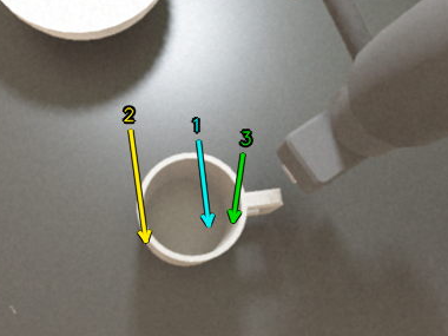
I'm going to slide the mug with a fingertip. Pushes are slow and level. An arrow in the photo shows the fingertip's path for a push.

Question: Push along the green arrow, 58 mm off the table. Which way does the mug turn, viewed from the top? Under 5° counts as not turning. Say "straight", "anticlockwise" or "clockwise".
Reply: clockwise
